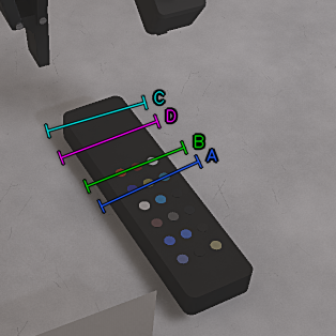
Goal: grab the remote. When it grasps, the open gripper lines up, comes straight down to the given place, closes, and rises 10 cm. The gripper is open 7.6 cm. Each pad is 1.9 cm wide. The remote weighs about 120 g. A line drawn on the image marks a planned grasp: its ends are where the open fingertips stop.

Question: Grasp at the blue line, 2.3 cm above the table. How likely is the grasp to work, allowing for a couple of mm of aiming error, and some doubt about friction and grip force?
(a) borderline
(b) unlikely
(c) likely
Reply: b
